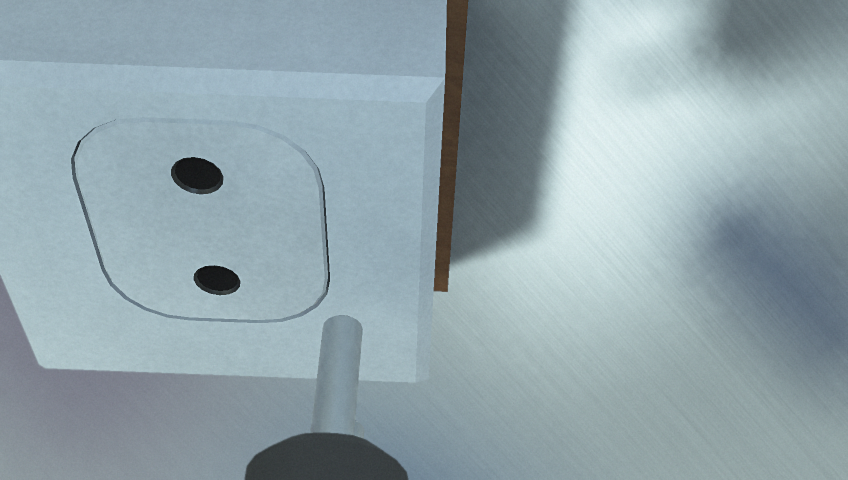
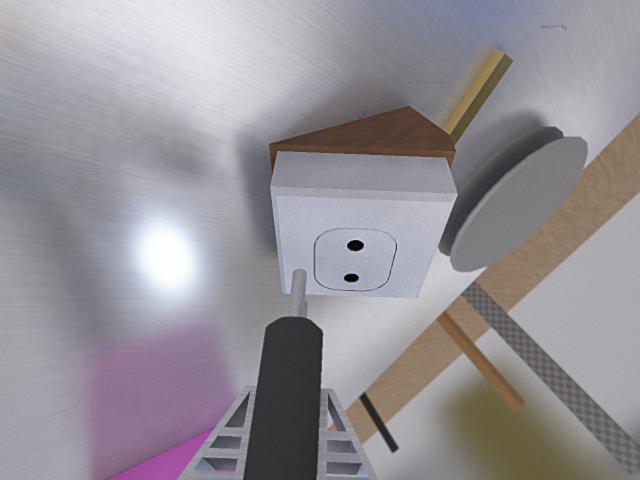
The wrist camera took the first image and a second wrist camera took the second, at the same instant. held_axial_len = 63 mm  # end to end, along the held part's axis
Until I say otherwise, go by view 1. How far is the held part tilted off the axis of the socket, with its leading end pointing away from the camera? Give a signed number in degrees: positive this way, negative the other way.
4

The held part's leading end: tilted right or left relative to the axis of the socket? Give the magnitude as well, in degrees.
0°

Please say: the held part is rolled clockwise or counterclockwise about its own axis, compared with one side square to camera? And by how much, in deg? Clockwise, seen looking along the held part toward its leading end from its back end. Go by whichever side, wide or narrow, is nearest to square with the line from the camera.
counterclockwise, 5°

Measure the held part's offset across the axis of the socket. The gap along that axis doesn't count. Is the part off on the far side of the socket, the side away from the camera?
Yes

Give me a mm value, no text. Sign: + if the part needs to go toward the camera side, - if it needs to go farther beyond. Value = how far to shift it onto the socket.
3.1
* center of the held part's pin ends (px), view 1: [345, 378]
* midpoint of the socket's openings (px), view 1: [207, 231]
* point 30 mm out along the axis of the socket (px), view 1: [159, 445]
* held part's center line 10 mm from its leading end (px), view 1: [338, 450]
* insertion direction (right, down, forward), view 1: [0.03, -0.74, 0.67]
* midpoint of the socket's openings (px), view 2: [353, 262]
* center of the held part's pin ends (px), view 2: [301, 287]
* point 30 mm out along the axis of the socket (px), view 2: [355, 336]
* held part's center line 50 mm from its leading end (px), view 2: [284, 464]
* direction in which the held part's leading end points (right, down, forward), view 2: [0.03, -0.79, 0.62]
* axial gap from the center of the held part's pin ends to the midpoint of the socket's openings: 16.6 mm
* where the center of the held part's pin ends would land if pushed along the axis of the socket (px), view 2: [304, 249]
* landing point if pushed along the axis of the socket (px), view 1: [355, 269]
